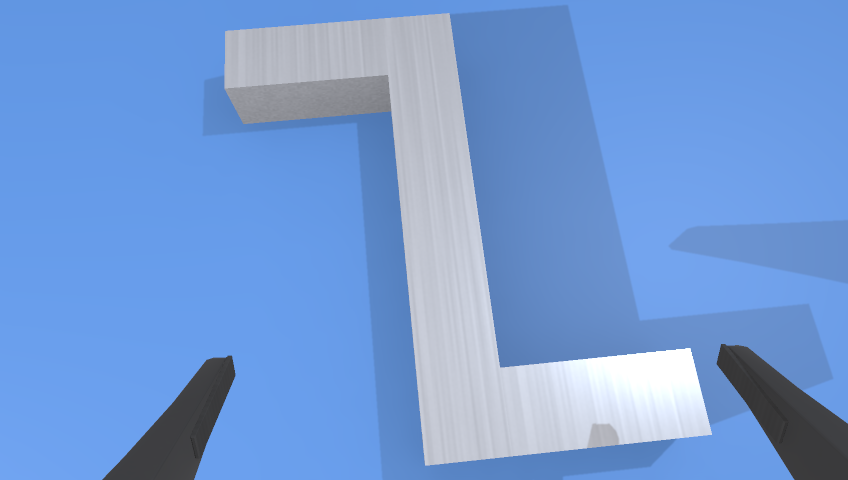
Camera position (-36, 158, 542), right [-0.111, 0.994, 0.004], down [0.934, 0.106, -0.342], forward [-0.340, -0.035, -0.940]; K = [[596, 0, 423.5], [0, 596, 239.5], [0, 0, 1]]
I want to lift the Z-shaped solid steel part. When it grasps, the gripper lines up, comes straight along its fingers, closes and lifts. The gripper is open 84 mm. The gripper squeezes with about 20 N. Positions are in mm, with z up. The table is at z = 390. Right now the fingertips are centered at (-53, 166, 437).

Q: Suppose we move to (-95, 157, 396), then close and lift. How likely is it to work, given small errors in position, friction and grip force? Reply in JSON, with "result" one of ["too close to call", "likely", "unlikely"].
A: {"result": "likely"}

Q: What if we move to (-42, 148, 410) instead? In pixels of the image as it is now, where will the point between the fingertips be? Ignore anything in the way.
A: (378, 420)
